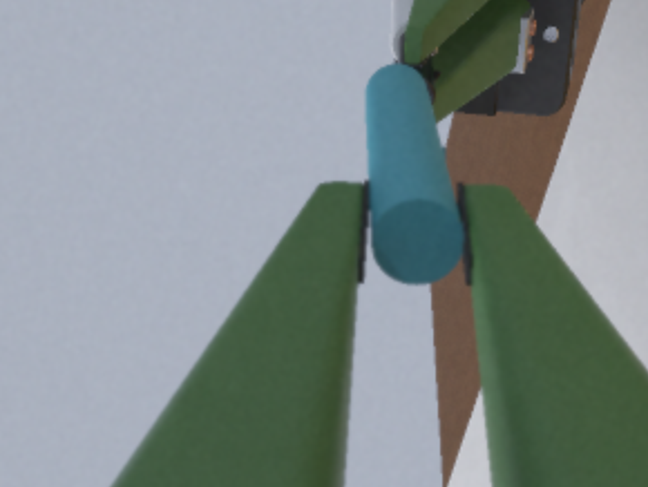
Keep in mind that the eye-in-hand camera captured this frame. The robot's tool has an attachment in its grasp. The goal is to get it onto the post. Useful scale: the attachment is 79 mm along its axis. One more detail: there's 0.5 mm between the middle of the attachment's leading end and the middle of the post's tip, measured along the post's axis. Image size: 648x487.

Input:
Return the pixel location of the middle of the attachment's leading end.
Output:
(396, 94)
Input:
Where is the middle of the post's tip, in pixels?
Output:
(416, 96)
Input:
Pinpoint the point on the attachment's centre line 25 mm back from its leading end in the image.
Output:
(401, 129)
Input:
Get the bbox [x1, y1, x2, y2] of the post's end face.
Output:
[399, 80, 433, 112]
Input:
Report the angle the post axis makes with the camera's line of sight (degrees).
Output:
17
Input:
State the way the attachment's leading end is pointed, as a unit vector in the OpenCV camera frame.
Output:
[-0.03, -0.43, 0.90]
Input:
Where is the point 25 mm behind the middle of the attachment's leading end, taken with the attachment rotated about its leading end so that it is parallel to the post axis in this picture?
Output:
(395, 133)
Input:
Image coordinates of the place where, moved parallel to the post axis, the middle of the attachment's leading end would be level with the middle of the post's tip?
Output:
(396, 93)
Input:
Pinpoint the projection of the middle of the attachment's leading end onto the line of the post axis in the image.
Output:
(416, 97)
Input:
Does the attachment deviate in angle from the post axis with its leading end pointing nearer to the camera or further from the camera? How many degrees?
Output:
2° further
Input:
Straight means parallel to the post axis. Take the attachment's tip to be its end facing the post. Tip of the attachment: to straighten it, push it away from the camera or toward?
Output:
Toward
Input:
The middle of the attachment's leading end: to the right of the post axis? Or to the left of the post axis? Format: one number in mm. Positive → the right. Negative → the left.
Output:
-4
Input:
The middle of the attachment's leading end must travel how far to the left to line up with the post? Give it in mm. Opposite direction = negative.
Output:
-4
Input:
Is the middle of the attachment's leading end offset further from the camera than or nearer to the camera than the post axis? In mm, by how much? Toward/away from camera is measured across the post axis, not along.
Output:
1 mm nearer
